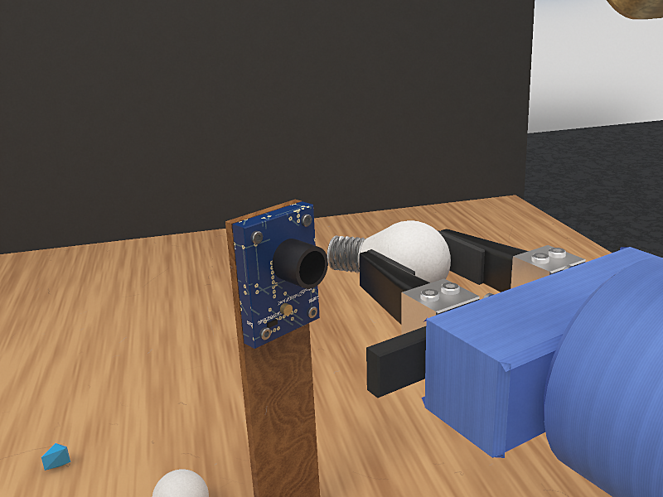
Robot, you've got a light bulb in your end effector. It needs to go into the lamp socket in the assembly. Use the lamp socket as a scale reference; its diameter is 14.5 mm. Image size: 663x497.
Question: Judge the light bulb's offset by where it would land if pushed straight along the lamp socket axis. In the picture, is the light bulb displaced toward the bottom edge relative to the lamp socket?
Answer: No
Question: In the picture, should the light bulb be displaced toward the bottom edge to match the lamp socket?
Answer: Yes
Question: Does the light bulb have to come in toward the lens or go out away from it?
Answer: out
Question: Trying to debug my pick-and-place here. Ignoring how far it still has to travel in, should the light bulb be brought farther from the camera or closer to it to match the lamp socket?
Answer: Farther
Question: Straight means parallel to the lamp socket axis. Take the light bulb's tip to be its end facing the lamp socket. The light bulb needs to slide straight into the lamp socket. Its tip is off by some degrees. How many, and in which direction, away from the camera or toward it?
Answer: 16 degrees, toward the camera.
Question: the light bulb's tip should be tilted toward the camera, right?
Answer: no
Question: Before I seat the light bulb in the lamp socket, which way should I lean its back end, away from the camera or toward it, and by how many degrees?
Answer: Toward the camera, by 16 degrees.
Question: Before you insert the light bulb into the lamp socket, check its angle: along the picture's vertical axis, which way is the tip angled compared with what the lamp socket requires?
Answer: Down
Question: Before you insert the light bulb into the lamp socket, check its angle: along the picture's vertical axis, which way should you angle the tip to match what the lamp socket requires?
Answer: Up
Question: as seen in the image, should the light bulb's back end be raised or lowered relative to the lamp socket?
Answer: it should be lowered.
